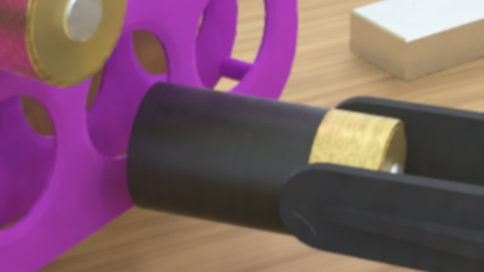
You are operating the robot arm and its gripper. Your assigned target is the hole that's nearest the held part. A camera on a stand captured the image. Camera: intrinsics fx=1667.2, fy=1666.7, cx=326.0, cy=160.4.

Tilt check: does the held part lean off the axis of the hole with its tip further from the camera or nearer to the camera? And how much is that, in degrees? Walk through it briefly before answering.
If it were straight, the held part would be seen about 55° from end-on
It's seen about 70° from end-on
Its rear end leans 70 - 55 = 15° further from the camera, so its tip points nearer to the camera
So: 15° nearer
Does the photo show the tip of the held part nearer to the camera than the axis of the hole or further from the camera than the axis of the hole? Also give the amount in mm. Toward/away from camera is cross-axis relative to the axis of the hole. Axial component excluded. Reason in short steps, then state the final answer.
Tip at (150,144), hole at (132,95)
Gap along the axis ≈ 4.3 mm
Pushed straight in, it lands at (133,139)
Its miss has a component of 13.9 px further from the camera
Scale that way ≈ 2.91 px/mm
Offset = 13.9 / 2.91 = 4.8 mm
So: 4.8 mm further
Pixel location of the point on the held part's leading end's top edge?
(161,81)
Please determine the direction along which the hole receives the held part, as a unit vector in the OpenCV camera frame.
[-0.84, -0.26, 0.48]
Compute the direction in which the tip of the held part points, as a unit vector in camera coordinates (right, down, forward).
[-0.96, -0.16, 0.24]
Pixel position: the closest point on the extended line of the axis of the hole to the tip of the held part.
(149,100)
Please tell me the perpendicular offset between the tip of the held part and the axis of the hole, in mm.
9.6
